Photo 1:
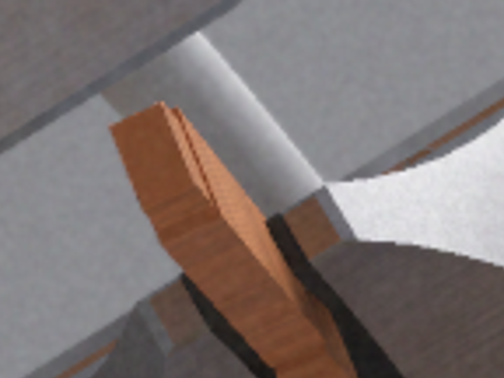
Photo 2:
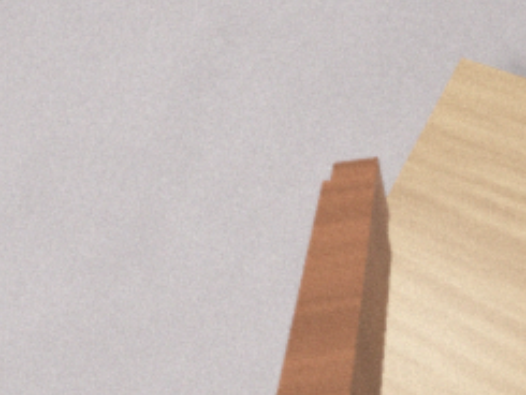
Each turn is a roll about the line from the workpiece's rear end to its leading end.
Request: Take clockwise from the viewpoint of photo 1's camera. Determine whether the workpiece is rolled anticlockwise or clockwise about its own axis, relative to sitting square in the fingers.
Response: clockwise
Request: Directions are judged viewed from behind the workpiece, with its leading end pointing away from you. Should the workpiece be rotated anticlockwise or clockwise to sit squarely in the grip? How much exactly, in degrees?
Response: 7° clockwise
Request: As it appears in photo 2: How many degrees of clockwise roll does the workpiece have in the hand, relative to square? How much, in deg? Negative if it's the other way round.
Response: -7
